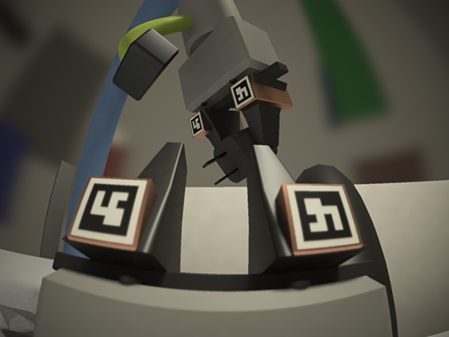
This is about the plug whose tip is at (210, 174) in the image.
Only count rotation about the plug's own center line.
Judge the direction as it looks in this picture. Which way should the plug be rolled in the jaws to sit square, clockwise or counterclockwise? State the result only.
clockwise
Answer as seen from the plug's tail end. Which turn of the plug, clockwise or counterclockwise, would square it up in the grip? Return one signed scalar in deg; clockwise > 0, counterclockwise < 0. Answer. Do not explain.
-12.4
